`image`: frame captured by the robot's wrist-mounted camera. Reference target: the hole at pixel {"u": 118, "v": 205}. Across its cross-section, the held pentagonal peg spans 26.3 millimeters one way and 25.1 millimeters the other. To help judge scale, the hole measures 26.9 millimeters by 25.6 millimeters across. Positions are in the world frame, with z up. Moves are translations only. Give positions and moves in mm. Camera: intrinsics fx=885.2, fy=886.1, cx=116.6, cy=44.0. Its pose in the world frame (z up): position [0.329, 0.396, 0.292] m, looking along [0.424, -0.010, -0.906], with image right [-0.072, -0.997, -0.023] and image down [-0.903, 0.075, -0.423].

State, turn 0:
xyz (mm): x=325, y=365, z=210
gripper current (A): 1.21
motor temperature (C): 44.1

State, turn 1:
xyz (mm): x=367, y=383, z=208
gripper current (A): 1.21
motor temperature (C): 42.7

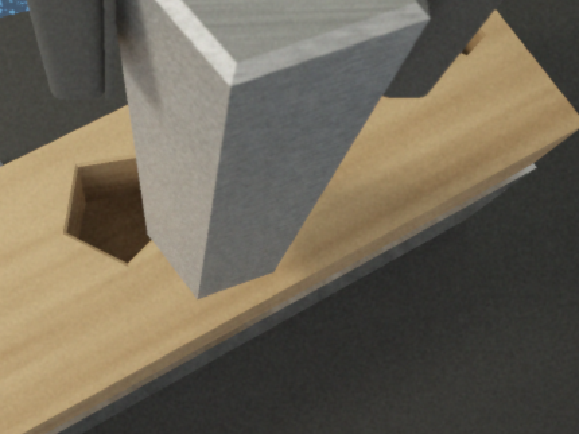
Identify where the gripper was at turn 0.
x=325, y=365, z=210
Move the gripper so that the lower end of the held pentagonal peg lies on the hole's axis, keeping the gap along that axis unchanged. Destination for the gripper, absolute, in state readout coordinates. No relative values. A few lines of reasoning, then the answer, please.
Now at x=367, y=383, z=208
Move by x=15, y=19, z=0
x: 367 + 15 = 382
y: 383 + 19 = 402
z: 208 + 0 = 208
=> x=382, y=402, z=208
